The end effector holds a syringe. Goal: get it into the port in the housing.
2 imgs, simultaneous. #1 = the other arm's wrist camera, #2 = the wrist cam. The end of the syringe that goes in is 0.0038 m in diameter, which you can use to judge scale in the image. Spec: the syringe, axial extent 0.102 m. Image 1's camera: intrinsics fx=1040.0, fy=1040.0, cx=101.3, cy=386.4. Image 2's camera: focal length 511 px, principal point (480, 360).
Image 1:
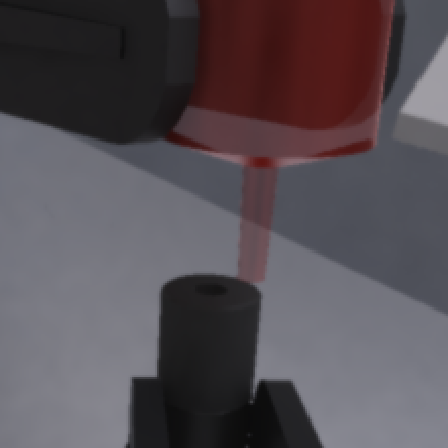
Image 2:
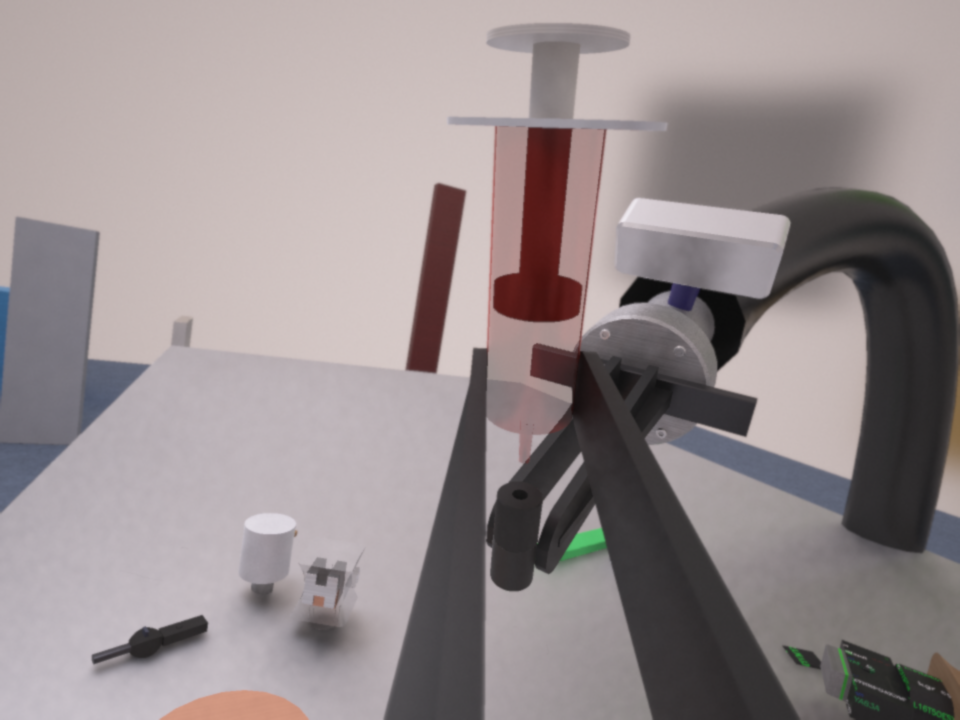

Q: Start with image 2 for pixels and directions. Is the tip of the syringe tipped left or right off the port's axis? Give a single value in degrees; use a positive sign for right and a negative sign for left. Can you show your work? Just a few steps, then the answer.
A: Tip at (524, 460)
50 mm back along its center line: (537, 288)
If it were straight, that would be at (543, 286)
The difference has a component of 5.4 px left
At about 4.17 px/mm, that's 5.4 / 4.17 = 1.3 mm
Its tail end leans asin(1.3 / 50) = 1° that way, so its tip points right
=> 1
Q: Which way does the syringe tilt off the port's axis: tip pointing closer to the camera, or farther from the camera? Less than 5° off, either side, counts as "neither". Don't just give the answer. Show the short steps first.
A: Tip at (524, 460)
50 mm back along its center line: (537, 288)
If it were straight, that would be at (543, 286)
The difference has a component of 1.7 px closer to the camera
At about 1.03 px/mm, that's 1.7 / 1.03 = 1.7 mm
Its tail end leans asin(1.7 / 50) = 2° that way, so its tip points farther from the camera
=> neither
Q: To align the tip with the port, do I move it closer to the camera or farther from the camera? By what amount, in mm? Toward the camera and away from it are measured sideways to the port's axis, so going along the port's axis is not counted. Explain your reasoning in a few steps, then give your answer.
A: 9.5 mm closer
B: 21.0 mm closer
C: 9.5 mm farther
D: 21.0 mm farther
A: Image 2: tip at (524, 460), port at (520, 494)
Image 1: tip at (250, 278), port at (210, 289)
Let g be the gap along the axis, d the offset away from image 2's camera, and s the offset to the right in image 2
s ≈ 0.1 mm
In image 2 it looks 9.4 mm out along the axis: 0.8 g + 0.6 d = 9.4
In image 1 it looks 1.5 mm out along the axis: 0.94 g - 0.3 d - 0.16 s = 1.5
Solving: g = 4.6 mm, d = 9.5 mm
=> A
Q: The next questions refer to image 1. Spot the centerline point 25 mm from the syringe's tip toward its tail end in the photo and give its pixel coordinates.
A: (271, 49)
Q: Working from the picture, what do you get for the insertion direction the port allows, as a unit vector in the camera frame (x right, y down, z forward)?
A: [-0.02, 0.90, 0.43]
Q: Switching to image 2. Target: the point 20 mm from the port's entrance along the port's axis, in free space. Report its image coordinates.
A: (527, 429)
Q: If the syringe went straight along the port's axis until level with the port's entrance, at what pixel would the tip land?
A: (522, 474)
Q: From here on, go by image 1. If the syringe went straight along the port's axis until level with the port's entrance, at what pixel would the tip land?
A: (247, 316)
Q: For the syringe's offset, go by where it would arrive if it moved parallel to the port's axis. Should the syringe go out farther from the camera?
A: Yes
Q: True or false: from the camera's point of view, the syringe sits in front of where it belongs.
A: True
